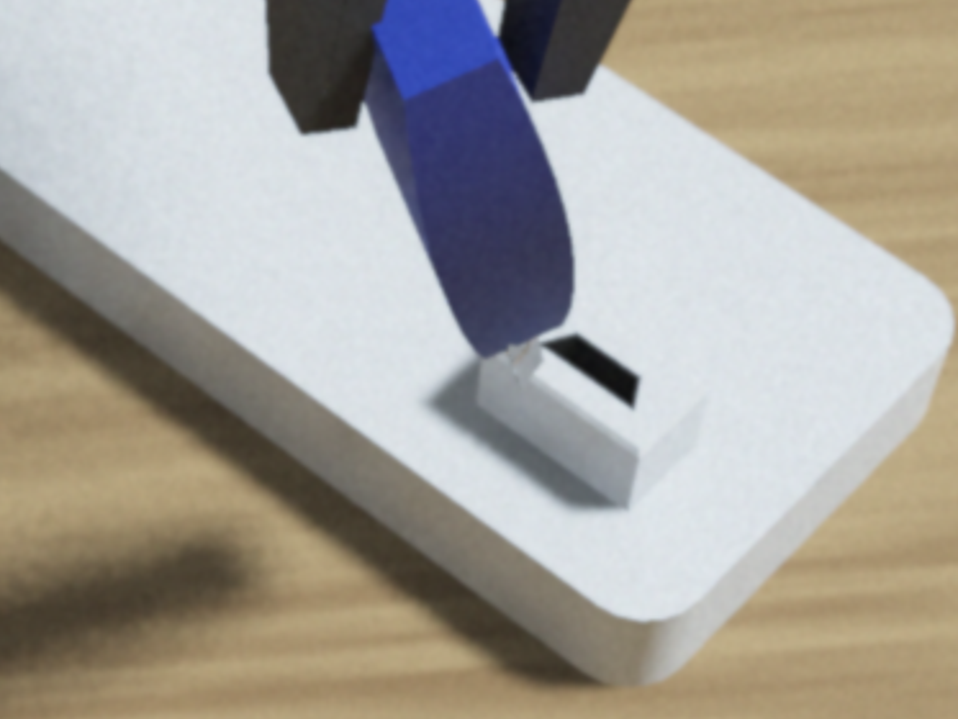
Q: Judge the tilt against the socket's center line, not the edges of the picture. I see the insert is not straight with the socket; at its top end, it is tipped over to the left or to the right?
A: It is tipped to the left.
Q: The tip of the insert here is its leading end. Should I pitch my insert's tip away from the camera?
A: No.
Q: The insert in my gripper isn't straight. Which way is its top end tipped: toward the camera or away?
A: Toward the camera.
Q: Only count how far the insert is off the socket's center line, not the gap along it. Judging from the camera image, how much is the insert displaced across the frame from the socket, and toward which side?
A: 6.1 mm toward the left
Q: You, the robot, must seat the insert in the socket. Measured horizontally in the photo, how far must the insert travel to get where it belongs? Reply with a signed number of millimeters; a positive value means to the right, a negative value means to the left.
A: +6.1 mm
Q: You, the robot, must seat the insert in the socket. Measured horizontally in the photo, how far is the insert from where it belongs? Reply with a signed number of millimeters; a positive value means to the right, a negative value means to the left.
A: -6.1 mm
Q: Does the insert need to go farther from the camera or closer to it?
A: Farther from the camera, by 6.6 mm.
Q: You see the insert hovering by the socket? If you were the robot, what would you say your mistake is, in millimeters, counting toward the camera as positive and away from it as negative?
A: +6.6 mm
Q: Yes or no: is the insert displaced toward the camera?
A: Yes
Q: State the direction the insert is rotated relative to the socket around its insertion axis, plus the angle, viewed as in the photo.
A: clockwise, 29°
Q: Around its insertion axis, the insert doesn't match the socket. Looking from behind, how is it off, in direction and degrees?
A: Clockwise by 29°
